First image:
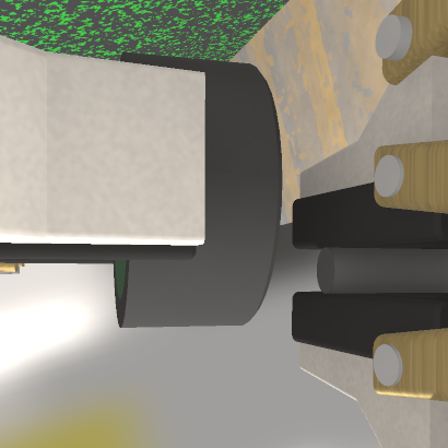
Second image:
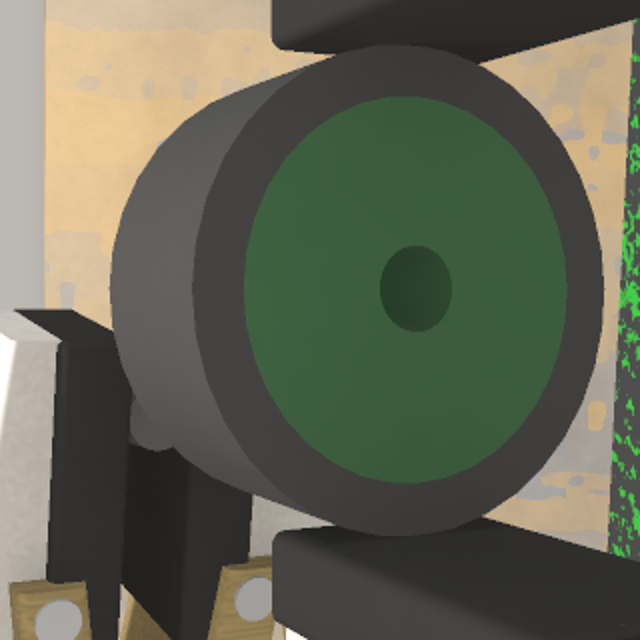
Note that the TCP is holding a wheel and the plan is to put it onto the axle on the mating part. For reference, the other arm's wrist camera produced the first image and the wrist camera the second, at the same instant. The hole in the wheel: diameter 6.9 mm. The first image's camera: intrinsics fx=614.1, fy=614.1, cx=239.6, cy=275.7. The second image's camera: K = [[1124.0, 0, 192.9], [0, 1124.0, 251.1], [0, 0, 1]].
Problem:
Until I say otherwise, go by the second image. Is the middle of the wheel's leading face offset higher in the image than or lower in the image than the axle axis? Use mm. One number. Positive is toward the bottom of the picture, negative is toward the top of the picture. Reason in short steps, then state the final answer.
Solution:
Leading end at [301, 288], axle at [159, 417]
Gap along the axis ≈ 8.4 mm
Pushed straight on, it lands at [260, 288]
Its miss has a component of 140.7 px toward the top of the picture
Scale that way ≈ 10.1 px/mm
Offset = 140.7 / 10.1 = 13.9 mm
=> -13.9

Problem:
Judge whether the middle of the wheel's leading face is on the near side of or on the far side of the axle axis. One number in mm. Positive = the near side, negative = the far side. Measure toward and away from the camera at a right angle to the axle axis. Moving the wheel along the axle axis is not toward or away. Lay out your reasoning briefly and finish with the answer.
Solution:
The second image: leading end at [301, 288], axle at [159, 417]
The first image: leading end at [243, 198], axle at [325, 270]
Let g be the gap along the axis, d the offset away from the second image's camera, and s the offset downward in the second image
s ≈ -13.9 mm
In the second image it looks 9.7 mm out along the axis: 0.39 g + 0.91 d + 0.15 s = 9.7
In the first image it looks 12.6 mm out along the axis: 0.92 g - 0.05 d - 0.38 s = 12.6
Solving: g = 8.5 mm, d = 9.3 mm
=> -9.3
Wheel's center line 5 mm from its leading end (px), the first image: [211, 197]
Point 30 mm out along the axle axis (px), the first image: [102, 269]
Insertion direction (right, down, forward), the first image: [0.97, 0.00, 0.26]
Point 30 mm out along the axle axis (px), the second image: [314, 461]
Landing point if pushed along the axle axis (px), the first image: [294, 199]
